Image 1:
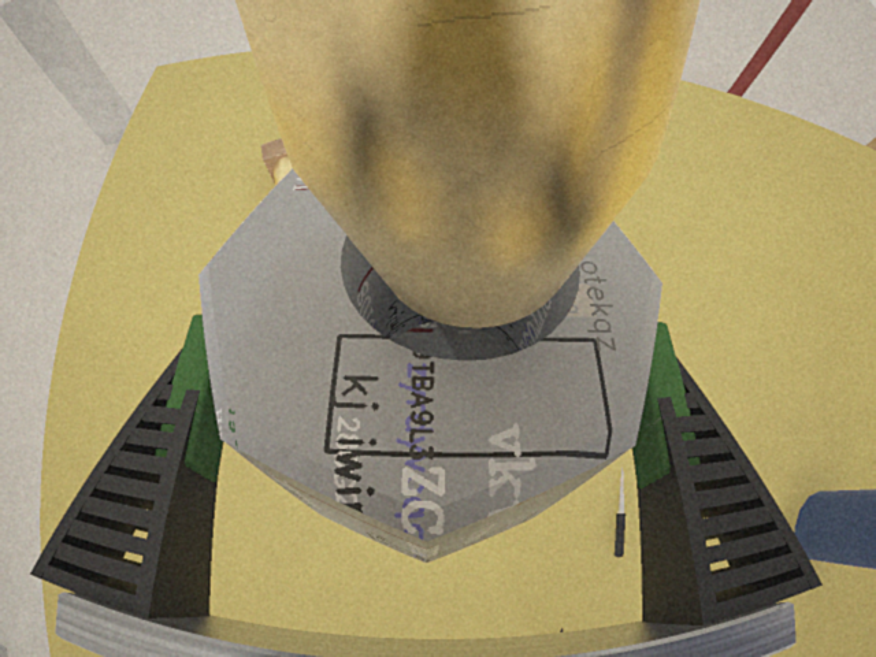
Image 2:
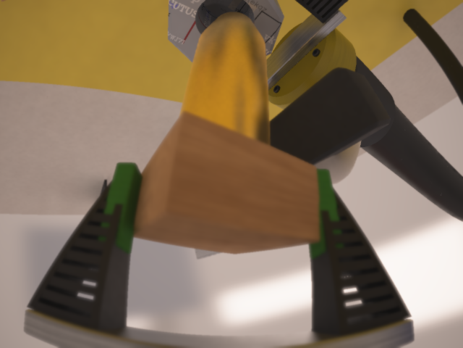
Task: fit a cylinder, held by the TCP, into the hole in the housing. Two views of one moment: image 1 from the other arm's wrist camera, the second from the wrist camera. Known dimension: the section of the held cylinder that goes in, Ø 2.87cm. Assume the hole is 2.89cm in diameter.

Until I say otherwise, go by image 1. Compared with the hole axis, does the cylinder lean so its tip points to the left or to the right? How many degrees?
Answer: right, 5°
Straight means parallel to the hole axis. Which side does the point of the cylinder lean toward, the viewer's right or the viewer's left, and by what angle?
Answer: The viewer's right, 5°
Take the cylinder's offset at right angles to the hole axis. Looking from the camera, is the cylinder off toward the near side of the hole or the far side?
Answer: Near side
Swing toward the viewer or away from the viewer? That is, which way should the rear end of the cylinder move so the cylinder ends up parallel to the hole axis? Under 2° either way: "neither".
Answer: neither
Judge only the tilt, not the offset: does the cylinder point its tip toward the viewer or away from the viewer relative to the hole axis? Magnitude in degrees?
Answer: away, 1°
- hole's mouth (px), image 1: [461, 252]
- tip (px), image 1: [474, 247]
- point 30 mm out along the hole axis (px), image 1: [485, 1]
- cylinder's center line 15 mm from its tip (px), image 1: [472, 123]
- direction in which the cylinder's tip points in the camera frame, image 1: [0.07, 0.52, 0.85]
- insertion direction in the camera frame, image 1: [-0.02, 0.53, 0.85]
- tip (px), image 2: [233, 29]
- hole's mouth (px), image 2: [224, 20]
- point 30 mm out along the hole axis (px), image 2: [222, 50]
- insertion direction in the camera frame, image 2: [0.01, -0.87, 0.49]
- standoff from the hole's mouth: 6.1 mm
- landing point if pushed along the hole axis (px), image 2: [233, 23]
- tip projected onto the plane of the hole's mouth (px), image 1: [470, 283]
